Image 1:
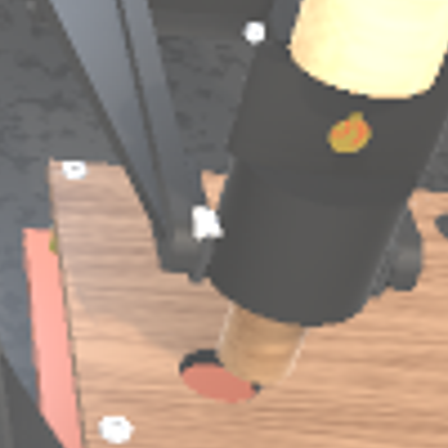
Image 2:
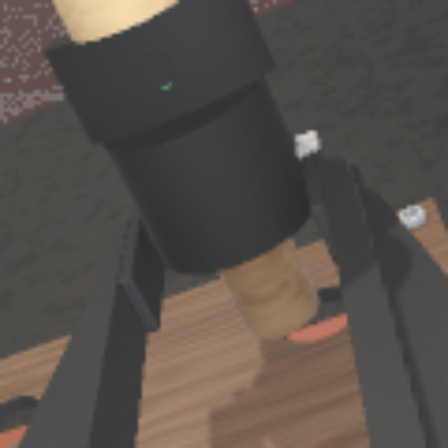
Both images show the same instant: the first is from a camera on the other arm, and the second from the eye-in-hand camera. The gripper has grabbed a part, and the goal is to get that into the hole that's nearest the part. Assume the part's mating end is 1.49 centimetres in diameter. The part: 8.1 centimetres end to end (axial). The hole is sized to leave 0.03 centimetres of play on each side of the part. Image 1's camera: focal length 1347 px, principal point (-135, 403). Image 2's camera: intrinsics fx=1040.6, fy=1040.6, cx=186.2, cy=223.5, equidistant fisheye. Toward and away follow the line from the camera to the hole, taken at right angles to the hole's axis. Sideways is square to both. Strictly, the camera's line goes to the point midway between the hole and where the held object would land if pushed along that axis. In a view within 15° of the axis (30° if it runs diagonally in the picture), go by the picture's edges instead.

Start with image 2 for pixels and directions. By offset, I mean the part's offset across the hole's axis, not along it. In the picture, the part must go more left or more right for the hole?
More right
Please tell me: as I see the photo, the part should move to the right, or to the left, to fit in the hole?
To the right
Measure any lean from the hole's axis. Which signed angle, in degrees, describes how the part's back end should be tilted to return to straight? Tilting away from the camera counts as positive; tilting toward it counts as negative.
-3°
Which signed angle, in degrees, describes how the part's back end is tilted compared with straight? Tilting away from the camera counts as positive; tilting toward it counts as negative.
+3°
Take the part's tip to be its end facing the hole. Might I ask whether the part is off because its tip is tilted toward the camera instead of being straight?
Yes
